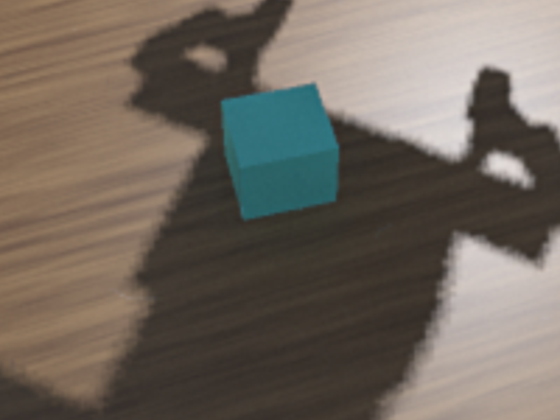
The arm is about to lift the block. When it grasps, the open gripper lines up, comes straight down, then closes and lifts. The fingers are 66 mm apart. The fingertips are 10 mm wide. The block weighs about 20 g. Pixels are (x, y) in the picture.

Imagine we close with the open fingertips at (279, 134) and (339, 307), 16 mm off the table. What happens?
A finger hits the block on the way in.
